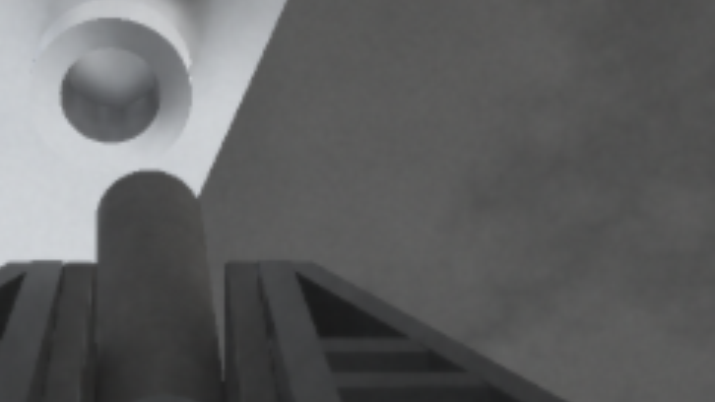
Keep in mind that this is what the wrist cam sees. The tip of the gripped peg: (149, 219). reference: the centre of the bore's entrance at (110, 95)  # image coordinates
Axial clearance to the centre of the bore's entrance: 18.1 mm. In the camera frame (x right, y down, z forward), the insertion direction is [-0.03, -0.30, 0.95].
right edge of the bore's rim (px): (160, 98)
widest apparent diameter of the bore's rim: 101 px
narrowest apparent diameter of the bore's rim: 95 px
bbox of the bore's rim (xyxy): [59, 47, 160, 143]
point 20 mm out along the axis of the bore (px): (105, 169)
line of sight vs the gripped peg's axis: 21.1°
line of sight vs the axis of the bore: 18.9°
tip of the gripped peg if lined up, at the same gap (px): (105, 161)
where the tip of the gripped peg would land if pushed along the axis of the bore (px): (150, 150)
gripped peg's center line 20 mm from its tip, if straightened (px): (147, 313)

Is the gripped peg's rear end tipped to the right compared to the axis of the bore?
yes

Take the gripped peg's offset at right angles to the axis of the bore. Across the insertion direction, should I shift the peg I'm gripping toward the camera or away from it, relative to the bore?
I should shift it toward the camera.

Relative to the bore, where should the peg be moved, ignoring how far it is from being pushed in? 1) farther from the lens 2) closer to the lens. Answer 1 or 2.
2
